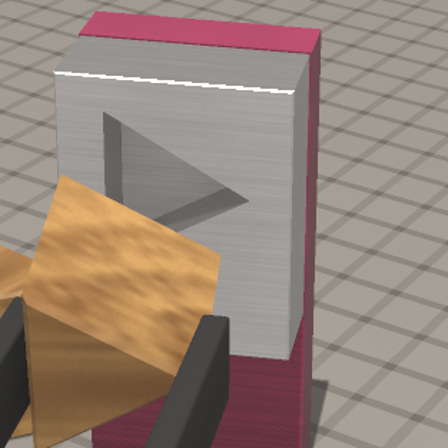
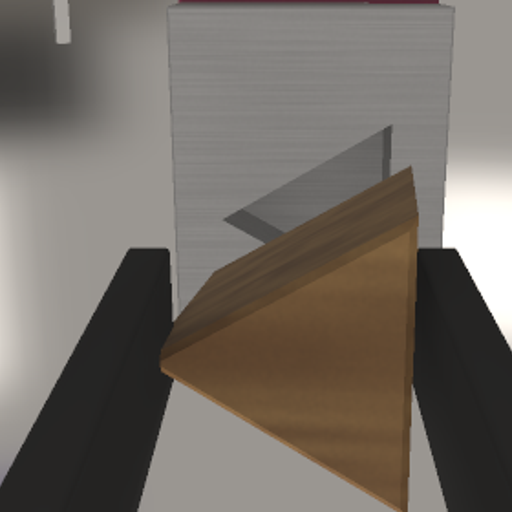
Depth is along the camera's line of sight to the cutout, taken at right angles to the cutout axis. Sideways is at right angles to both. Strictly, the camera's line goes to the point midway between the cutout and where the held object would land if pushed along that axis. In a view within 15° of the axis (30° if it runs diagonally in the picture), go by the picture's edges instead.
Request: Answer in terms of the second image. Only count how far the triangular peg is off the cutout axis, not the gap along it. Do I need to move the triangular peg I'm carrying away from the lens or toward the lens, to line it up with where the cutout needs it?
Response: I need to move it toward the lens.
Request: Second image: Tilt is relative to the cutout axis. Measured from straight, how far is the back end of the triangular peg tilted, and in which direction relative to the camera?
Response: 5.6°, toward the camera
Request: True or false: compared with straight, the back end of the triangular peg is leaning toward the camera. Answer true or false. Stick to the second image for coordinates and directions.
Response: true
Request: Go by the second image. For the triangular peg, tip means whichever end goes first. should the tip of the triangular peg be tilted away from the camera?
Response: no
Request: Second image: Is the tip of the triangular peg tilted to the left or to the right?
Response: The tip is tilted to the right.
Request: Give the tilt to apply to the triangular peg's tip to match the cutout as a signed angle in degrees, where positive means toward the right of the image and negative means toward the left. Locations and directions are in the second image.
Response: -5.7°
